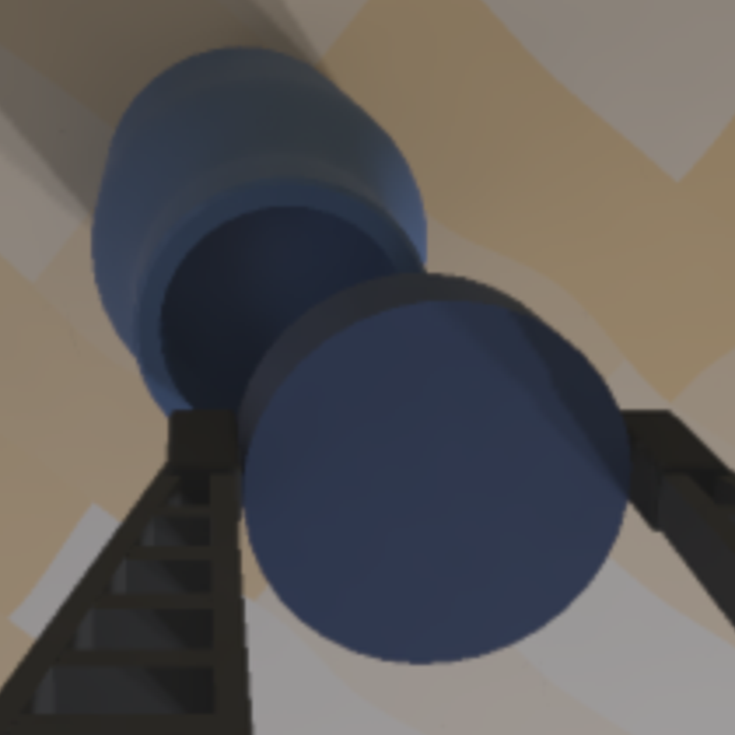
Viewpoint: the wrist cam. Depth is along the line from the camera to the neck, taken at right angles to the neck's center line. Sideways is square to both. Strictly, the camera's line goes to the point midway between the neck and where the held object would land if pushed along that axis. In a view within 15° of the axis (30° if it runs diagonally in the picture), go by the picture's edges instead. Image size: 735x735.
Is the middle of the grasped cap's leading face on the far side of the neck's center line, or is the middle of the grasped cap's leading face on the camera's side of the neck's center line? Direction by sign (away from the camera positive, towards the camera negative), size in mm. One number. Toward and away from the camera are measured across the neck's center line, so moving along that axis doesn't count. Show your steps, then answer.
Leading end at (411, 446), neck at (284, 329)
Gap along the axis ≈ 12.0 mm
Pushed straight on, it lands at (396, 414)
Its miss has a component of 121.2 px away from the camera
Scale that way ≈ 6.53 px/mm
Offset = 121.2 / 6.53 = 18.6 mm
Answer: 18.6
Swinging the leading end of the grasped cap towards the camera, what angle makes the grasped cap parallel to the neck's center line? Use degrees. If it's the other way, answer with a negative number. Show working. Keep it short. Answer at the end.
Leading end at (411, 446)
10 mm back along its center line: (427, 473)
If it were straight, that would be at (426, 476)
The difference has a component of 2.8 px towards the camera
At about 7.02 px/mm, that's 2.8 / 7.02 = 0.4 mm
Its tail end leans asin(0.4 / 10) = 2° that way, so its leading end points away from the camera
Answer: 2
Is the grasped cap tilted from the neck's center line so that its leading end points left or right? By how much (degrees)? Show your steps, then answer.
Leading end at (411, 446)
10 mm back along its center line: (427, 473)
If it were straight, that would be at (426, 476)
The difference has a component of 2.1 px right
At about 7.85 px/mm, that's 2.1 / 7.85 = 0.3 mm
Its tail end leans asin(0.3 / 10) = 2° that way, so its leading end points left
Answer: 2° left
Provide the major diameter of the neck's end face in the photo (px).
292
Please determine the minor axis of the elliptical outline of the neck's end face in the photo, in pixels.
276
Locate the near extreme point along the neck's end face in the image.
(228, 196)
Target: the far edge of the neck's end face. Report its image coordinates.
(335, 452)
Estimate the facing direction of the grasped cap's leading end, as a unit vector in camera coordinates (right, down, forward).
[-0.04, -0.29, 0.96]
